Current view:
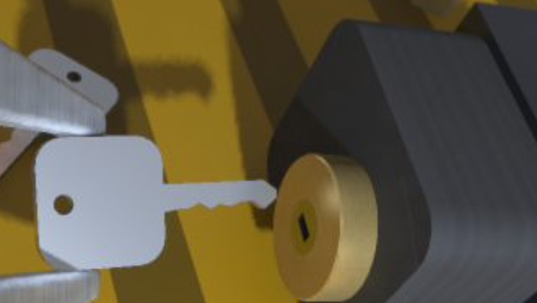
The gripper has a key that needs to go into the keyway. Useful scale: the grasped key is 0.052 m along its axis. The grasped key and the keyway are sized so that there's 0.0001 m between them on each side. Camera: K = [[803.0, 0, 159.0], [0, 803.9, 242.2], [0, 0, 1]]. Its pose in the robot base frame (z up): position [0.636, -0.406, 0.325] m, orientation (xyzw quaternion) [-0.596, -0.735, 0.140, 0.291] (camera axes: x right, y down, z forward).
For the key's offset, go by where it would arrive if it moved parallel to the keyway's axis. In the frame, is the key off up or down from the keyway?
up
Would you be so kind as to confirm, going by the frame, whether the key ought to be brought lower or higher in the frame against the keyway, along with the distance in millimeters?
Lower, 6.9 mm
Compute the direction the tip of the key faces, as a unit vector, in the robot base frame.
[-0.37, 0.93, 0.01]
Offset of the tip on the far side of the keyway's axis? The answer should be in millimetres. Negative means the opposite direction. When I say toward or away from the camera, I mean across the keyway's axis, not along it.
2.7
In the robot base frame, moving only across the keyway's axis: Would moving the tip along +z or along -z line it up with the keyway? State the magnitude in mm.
1.9 mm -z
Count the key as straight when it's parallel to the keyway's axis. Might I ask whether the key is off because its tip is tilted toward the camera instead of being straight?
No
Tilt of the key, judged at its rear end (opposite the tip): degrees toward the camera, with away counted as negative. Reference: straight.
3°
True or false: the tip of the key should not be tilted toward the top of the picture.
True
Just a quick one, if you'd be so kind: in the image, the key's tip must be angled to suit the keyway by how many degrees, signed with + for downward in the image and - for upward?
+5°
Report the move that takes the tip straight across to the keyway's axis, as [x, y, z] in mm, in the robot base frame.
[6.9, 1.9, -1.9]
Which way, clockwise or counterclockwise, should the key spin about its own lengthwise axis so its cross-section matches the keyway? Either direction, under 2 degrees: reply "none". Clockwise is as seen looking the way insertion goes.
Counterclockwise
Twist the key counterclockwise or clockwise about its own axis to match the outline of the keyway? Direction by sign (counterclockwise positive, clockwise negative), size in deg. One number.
37
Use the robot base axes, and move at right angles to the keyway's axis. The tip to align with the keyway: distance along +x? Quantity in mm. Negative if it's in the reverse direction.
6.9
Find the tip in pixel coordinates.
(273, 193)
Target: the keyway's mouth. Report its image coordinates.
(303, 227)
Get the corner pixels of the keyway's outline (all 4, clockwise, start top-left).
(302, 211), (309, 235), (304, 243), (297, 219)
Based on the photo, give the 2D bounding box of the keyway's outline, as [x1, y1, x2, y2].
[297, 211, 309, 243]
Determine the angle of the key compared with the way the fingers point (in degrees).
41
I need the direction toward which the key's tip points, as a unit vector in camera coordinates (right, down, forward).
[0.94, -0.07, 0.34]
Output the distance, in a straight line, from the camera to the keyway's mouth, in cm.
17.5 cm
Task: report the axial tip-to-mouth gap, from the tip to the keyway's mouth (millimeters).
6.2
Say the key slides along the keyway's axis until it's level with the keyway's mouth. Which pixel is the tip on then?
(299, 195)
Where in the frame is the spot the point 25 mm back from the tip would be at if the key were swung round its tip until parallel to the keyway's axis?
(162, 187)
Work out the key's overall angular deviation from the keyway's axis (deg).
6
